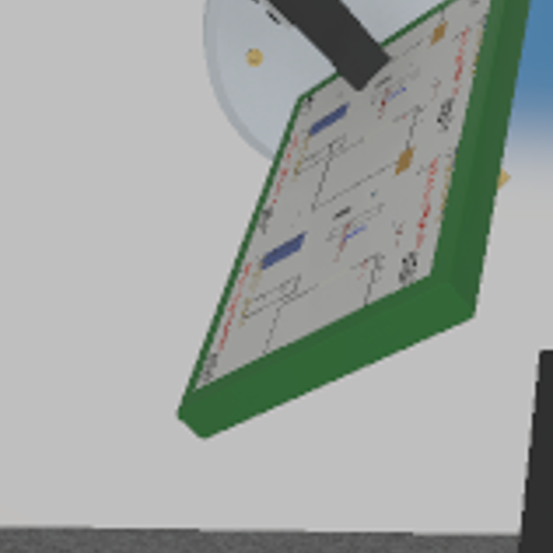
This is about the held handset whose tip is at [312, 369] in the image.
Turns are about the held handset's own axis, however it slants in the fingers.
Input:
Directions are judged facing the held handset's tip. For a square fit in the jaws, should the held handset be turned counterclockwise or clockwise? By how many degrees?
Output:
6° counterclockwise
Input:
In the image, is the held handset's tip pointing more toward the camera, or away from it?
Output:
toward
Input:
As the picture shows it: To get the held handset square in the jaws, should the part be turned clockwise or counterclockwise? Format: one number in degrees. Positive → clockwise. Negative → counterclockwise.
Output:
-6
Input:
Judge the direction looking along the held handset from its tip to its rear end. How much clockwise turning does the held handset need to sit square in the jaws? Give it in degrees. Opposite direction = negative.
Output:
-6
